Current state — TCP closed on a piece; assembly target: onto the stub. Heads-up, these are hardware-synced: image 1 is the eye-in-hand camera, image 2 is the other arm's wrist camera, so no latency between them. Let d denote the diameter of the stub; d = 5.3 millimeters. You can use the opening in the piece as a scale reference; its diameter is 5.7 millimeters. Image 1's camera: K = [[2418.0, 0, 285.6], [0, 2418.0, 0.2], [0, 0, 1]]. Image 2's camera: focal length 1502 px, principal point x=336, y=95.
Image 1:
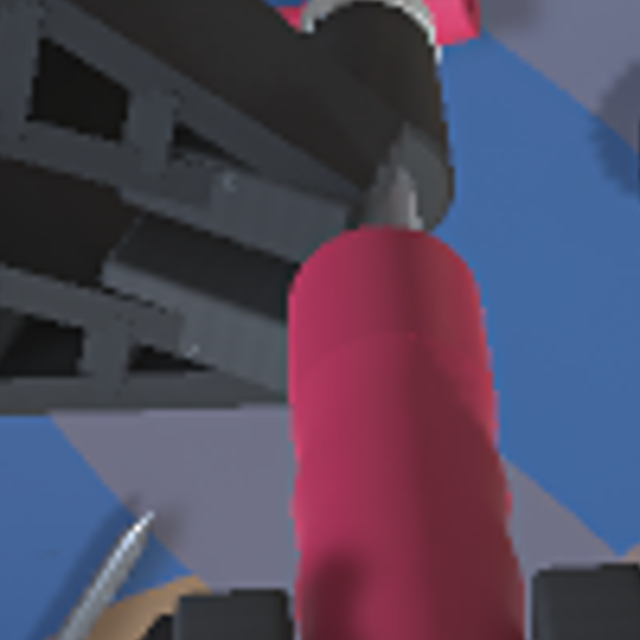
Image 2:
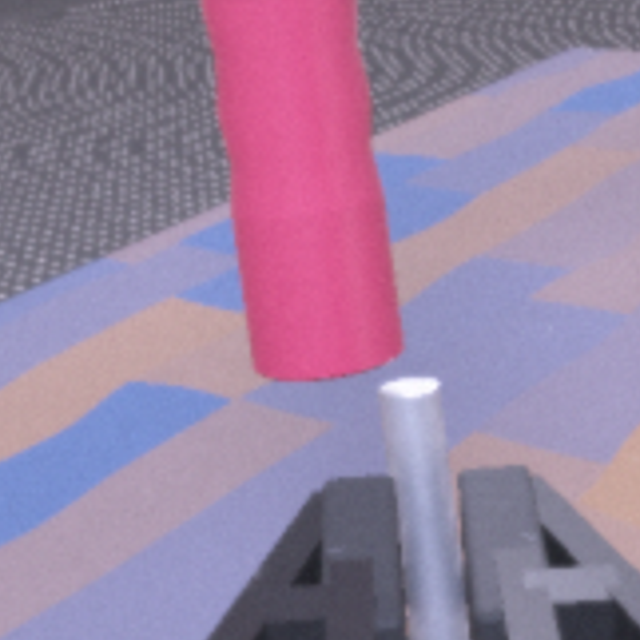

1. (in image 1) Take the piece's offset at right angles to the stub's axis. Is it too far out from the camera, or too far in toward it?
Too far in toward the camera, 6.7 mm.
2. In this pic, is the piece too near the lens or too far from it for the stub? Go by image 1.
Too near
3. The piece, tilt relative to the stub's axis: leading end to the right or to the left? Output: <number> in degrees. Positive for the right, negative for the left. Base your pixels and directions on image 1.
0.0
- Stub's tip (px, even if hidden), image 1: x=395, y=357
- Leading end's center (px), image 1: x=383, y=307
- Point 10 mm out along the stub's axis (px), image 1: x=403, y=441
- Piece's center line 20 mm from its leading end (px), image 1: x=399, y=485
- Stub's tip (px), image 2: x=408, y=388
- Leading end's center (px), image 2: x=329, y=359
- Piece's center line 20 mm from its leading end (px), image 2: x=296, y=125
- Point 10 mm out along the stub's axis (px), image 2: x=393, y=274
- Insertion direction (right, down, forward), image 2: [0.13, 0.99, 0.09]
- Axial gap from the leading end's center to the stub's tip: 4.0 mm
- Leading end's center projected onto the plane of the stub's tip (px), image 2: x=335, y=405
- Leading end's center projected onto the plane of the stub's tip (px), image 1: x=381, y=276
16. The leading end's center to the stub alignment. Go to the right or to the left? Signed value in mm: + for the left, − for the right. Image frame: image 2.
-6.3
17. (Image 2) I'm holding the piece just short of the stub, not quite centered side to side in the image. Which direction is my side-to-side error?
Leftward.
